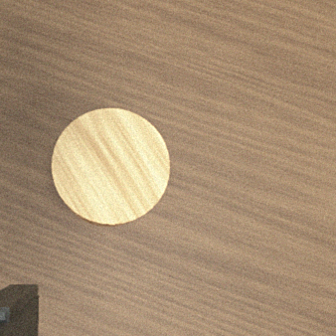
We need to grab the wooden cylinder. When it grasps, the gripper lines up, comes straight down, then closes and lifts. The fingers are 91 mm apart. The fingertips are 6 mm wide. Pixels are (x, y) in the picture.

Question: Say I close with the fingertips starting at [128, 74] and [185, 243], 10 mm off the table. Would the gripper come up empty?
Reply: Yes
